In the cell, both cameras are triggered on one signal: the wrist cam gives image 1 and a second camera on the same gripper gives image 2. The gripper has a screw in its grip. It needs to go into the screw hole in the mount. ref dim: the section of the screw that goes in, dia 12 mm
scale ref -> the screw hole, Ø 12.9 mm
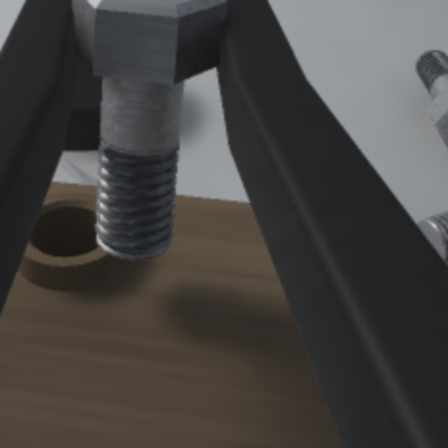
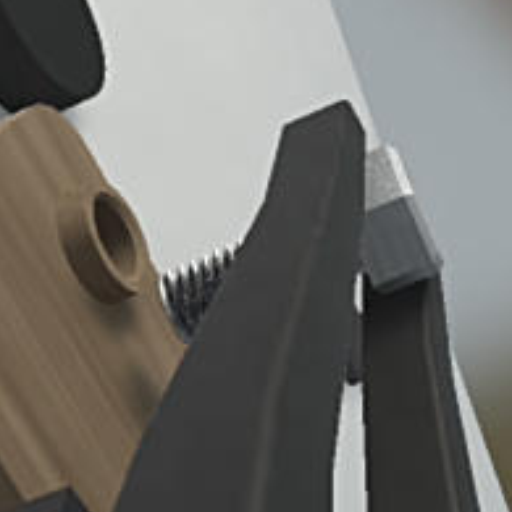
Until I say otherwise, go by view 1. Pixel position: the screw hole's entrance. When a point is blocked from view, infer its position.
(68, 227)

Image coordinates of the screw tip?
(133, 239)

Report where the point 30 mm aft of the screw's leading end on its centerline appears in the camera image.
(145, 56)

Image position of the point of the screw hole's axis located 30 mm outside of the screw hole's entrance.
(60, 66)

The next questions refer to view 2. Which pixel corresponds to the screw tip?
(173, 310)

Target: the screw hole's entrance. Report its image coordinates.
(119, 235)

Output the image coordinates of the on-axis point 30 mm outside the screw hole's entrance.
(293, 161)

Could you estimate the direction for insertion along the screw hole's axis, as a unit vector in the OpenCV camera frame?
[-0.90, 0.37, 0.21]

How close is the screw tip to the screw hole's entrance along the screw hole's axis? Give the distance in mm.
5 mm

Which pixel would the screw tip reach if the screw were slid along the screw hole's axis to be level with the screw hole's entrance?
(146, 320)

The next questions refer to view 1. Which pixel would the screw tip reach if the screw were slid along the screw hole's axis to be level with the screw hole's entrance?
(133, 263)

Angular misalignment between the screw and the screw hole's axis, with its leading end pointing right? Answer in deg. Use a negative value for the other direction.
-3.9

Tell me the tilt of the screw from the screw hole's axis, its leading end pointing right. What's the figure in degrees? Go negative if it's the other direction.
-3.9

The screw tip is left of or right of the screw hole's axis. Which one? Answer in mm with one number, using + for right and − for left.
10

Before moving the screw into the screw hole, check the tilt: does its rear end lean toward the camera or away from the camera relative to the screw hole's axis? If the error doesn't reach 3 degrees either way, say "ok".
Away

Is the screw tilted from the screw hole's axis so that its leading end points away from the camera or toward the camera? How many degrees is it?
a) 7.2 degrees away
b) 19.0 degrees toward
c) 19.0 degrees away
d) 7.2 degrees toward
d

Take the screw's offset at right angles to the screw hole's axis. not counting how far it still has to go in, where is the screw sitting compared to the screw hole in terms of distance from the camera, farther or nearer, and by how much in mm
nearer, 9 mm

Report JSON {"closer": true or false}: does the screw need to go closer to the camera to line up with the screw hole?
{"closer": false}

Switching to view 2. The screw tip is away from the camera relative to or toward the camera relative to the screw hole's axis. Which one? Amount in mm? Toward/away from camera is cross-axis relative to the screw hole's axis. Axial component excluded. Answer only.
Toward, 3 mm

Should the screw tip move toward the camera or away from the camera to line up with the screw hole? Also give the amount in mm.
Away, 3 mm
